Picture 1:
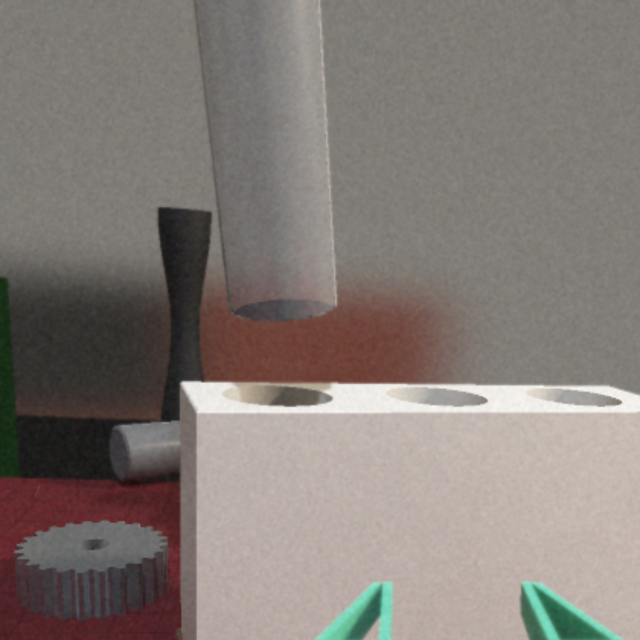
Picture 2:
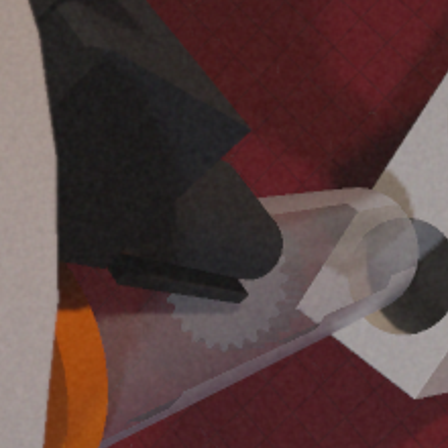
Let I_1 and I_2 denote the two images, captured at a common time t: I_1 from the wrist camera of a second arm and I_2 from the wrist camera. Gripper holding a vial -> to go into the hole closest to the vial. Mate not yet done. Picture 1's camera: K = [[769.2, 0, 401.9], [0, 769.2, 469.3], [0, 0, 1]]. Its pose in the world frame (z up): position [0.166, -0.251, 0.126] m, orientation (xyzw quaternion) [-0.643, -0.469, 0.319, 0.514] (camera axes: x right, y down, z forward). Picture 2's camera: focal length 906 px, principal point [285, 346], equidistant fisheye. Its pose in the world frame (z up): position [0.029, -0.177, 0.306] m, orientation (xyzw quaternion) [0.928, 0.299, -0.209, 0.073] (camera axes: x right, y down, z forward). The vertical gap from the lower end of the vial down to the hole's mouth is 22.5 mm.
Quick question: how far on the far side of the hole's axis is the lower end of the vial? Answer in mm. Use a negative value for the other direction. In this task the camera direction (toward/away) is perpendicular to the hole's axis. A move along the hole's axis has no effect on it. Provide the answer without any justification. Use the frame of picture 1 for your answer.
5.8
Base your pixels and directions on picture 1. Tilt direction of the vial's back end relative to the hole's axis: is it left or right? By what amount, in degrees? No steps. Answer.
left, 6.6 degrees
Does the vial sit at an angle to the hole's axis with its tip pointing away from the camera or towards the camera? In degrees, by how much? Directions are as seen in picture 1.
away, 8.6 degrees
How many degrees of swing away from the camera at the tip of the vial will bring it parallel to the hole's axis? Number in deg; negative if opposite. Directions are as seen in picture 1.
-8.6
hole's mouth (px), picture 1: [277, 395]
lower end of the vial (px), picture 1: [283, 309]
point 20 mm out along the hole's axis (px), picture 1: [280, 320]
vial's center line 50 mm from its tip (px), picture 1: [266, 105]
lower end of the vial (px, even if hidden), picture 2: [359, 249]
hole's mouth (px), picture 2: [403, 276]
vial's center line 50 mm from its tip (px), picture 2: [267, 277]
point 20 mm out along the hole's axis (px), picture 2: [376, 270]
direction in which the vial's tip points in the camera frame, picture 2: [0.41, -0.20, 0.89]
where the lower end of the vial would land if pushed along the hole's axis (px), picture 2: [390, 257]
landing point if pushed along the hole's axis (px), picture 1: [281, 391]
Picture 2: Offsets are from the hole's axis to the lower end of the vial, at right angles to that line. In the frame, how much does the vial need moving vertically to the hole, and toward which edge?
3.9 mm, toward the bottom edge
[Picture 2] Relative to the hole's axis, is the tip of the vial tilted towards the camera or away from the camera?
away
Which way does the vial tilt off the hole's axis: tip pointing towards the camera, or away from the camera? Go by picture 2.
away
